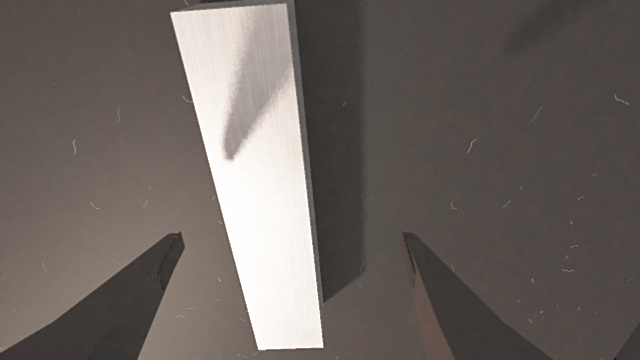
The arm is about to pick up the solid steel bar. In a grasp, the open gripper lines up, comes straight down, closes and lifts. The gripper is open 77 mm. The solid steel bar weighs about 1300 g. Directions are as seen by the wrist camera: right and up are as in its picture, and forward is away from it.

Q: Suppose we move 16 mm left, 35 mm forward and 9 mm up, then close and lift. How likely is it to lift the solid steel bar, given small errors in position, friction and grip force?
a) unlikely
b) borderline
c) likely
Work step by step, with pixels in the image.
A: Open fingertips: (178, 205) and (347, 205)
Their height above the table: 15 mm
Way in: clear.
The fingers overlap it by 14 mm from their tips.
Width at the pads: 35 mm
Once gripped, the pads press on it head-on.
Weight: about 1300 g
Center of mass: (272, 207), 1 mm horizontally from the middle of where it's gripped
The pads can hold that.
Answer: c

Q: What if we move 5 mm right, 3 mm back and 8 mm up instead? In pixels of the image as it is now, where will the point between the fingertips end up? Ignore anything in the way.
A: (304, 218)

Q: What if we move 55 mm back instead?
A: (269, 285)
